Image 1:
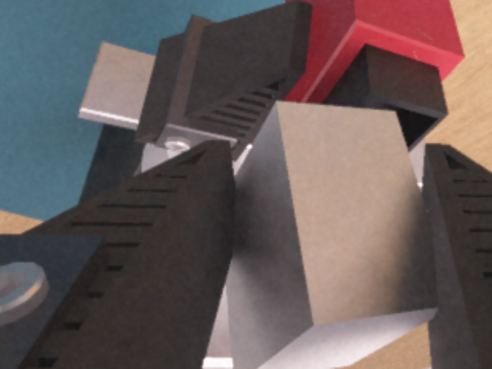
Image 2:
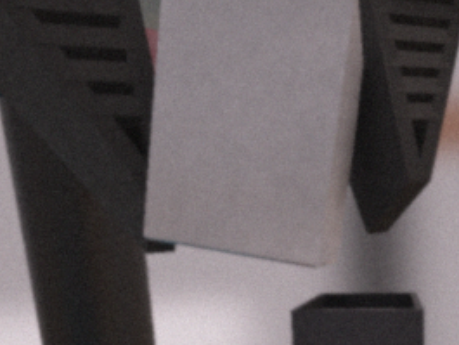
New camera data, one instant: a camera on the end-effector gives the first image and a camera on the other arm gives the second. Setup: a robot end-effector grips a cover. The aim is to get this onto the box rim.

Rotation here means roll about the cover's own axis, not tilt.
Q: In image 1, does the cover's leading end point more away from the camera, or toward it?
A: away
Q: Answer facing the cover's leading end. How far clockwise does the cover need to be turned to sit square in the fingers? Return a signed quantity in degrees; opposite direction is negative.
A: 26.6
